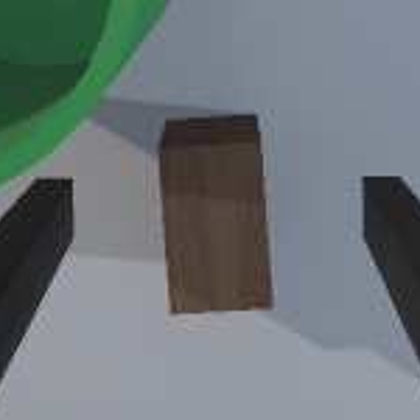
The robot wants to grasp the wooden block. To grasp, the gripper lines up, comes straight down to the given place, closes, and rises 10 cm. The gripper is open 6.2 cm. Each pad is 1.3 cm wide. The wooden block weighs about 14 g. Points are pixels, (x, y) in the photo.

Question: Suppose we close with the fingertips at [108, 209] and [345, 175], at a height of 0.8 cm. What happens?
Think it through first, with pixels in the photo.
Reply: Way in: clear.
The fingers overlap it by 1.7 cm from their tips.
Width at the pads: 2.2 cm
Once gripped, the pads press on it head-on.
Weight: about 14 g
Center of mass: [216, 207], 0.2 cm horizontally from the middle of where it's gripped
The pads can hold that.
Answer: It's held firmly, and lifts cleanly.
